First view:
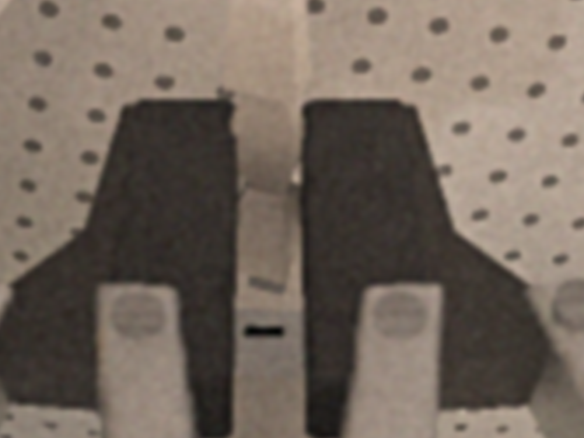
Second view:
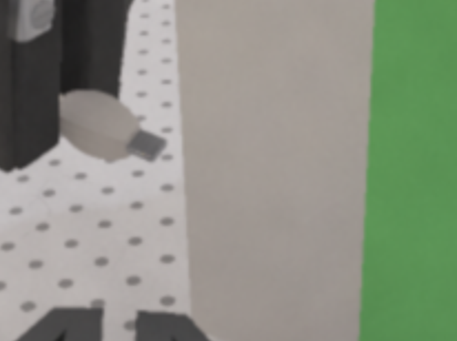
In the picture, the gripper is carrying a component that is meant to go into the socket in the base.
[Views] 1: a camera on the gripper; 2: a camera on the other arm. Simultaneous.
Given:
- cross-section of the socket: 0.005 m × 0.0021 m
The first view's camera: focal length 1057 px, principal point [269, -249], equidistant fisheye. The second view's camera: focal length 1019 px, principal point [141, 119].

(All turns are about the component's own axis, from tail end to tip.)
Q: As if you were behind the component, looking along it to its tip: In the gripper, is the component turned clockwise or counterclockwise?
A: Clockwise

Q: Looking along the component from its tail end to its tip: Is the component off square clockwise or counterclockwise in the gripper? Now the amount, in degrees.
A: Clockwise, 18°

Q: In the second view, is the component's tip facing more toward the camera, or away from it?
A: Toward
